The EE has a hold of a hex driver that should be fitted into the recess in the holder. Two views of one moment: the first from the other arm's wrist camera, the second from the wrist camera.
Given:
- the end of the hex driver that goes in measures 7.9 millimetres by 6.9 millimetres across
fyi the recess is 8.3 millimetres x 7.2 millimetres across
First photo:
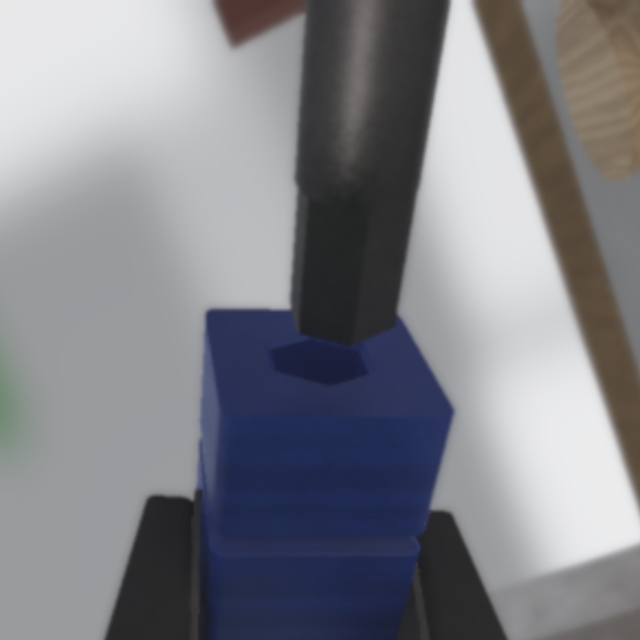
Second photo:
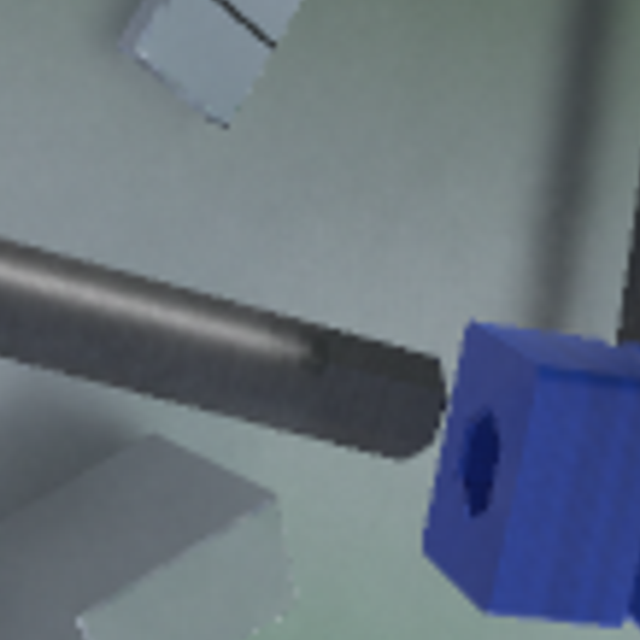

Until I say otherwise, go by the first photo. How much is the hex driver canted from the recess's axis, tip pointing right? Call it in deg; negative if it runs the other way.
2

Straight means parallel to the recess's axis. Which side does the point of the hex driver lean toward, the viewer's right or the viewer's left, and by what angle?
The viewer's right, 2°

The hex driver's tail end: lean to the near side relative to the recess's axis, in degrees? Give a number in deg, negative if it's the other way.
8

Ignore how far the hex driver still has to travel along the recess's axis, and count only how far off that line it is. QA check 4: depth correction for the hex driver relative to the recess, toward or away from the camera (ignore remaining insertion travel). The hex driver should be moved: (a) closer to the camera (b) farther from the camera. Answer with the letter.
b

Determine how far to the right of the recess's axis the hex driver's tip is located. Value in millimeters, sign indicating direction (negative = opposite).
1.1
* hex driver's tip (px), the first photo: (340, 320)
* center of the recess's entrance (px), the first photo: (319, 357)
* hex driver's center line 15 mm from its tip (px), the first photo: (366, 96)
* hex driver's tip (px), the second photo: (426, 411)
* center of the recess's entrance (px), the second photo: (477, 463)
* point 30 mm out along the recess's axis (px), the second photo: (76, 411)
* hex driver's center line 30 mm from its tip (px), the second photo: (38, 307)
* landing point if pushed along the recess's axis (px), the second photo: (484, 419)
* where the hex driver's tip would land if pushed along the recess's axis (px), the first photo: (331, 376)
